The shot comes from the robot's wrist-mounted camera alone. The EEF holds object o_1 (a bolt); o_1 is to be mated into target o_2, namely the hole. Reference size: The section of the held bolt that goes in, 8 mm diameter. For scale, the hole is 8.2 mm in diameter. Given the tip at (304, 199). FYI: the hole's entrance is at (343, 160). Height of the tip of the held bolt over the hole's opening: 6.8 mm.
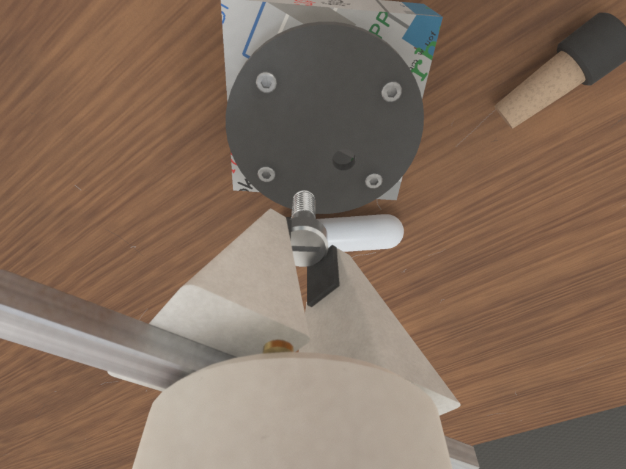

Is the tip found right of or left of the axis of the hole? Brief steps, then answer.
Tip at (304, 199), hole at (343, 160)
Gap along the axis ≈ 6.8 mm
Pushed straight in, it lands at (304, 189)
Its miss has a component of 41.2 px left
Scale that way ≈ 2.8 px/mm
Offset = 41.2 / 2.8 = 14.7 mm
Answer: left

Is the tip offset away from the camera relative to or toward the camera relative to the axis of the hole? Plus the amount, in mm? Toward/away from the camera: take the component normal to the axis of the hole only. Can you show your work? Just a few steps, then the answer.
Tip at (304, 199), hole at (343, 160)
Gap along the axis ≈ 6.8 mm
Pushed straight in, it lands at (304, 189)
Its miss has a component of 26.8 px away from the camera
Scale that way ≈ 2.45 px/mm
Offset = 26.8 / 2.45 = 10.9 mm
Answer: away, 10.9 mm

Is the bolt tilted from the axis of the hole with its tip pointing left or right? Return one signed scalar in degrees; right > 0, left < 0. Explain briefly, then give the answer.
Tip at (304, 199)
20 mm back along its center line: (303, 232)
If it were straight, that would be at (303, 235)
The difference has a component of 0.0 px right
At about 3.21 px/mm, that's 0.0 / 3.21 = 0.0 mm
Its tail end leans asin(0.0 / 20) = 0° that way
Answer: 0

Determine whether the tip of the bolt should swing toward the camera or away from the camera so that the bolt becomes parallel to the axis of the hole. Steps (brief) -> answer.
If it were straight, the bolt would be seen about 34° from end-on
It's seen about 30° from end-on
Its tail end leans 34 - 30 = 4° toward the camera, so its tip points away from the camera
Answer: toward
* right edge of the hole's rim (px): (355, 159)
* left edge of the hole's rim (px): (332, 160)
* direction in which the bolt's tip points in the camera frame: [0.00, -0.58, 0.82]
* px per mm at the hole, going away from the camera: 2.6
